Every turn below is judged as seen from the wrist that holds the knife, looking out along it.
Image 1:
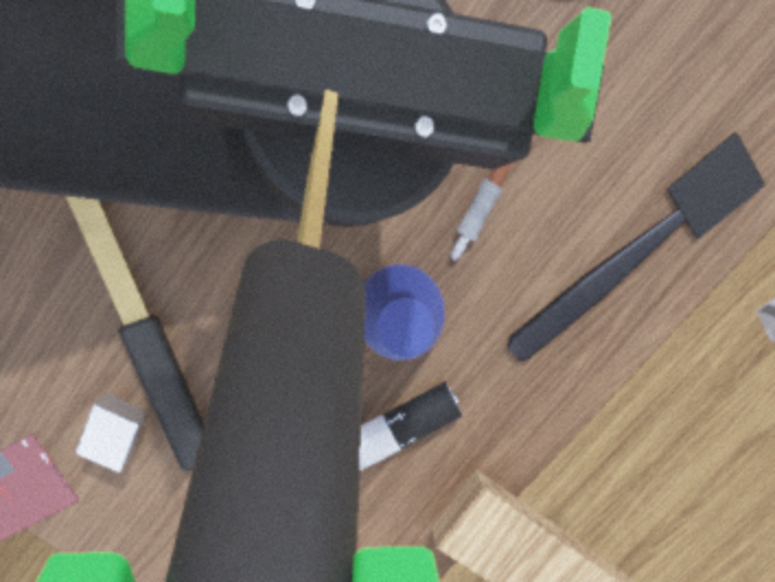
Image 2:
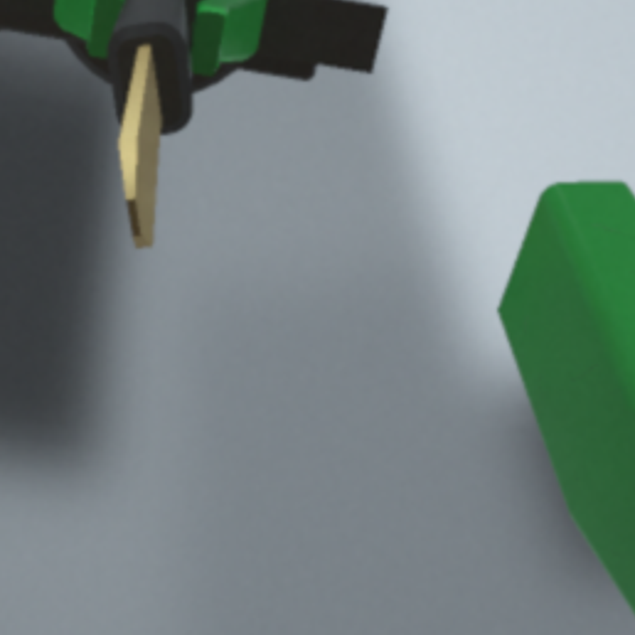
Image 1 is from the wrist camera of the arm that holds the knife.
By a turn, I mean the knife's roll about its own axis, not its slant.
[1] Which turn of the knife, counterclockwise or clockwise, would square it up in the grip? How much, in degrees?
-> 18° counterclockwise

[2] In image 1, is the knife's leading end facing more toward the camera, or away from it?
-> Away
